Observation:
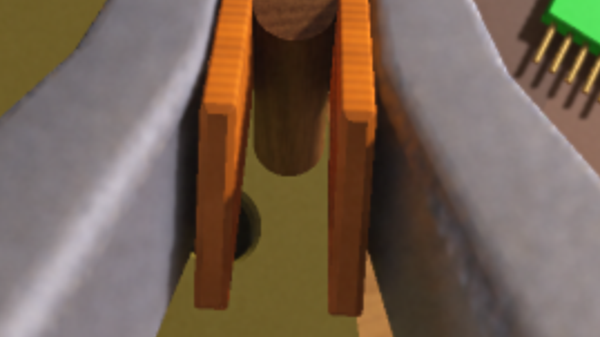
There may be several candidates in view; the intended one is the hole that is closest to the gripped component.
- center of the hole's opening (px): [219, 224]
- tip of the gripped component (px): [288, 142]
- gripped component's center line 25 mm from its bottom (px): [294, 27]
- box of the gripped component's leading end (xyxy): [253, 109, 324, 176]
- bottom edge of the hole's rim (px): [218, 262]
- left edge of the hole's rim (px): [181, 222]
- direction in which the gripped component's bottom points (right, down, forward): [-0.03, 0.44, 0.90]
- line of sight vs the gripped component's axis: 20°
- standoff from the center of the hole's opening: 39.8 mm
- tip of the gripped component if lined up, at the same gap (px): [313, 120]
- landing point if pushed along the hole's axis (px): [198, 243]

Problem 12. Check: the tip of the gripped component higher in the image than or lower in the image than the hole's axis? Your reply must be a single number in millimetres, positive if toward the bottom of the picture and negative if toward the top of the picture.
2.3

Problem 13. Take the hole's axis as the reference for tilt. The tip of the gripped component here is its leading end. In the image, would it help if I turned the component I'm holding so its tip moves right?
No

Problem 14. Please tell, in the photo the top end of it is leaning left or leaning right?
left

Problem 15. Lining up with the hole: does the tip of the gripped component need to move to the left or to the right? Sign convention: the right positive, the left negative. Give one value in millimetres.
2.2

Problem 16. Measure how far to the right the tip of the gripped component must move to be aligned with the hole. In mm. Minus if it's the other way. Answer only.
2.2

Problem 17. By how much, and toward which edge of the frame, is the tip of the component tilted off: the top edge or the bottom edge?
4° toward the bottom edge

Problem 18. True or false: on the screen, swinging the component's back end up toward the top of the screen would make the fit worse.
True
